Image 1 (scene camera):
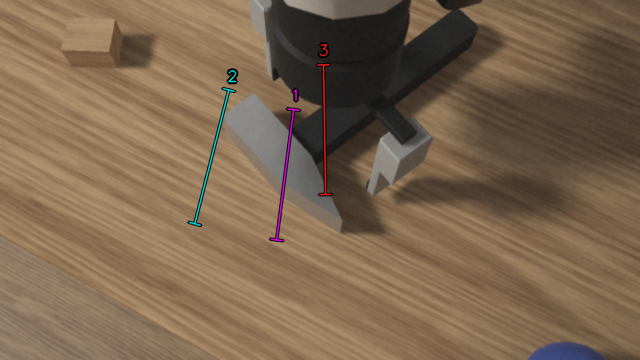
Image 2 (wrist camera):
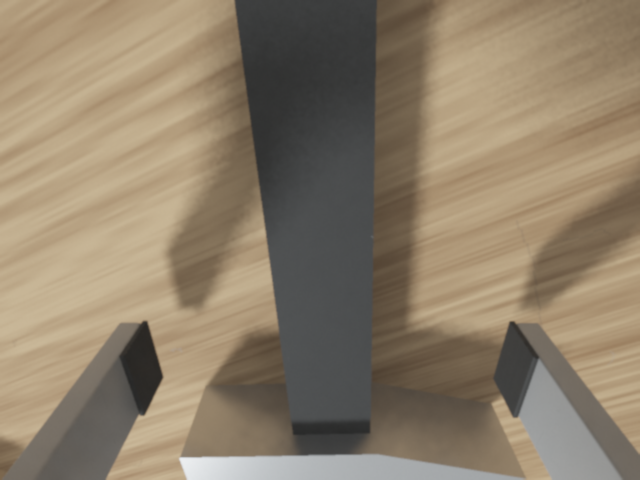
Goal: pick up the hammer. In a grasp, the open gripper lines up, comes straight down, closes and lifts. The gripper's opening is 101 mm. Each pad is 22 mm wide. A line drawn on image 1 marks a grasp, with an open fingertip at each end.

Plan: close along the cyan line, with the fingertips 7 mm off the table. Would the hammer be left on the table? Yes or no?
Yes
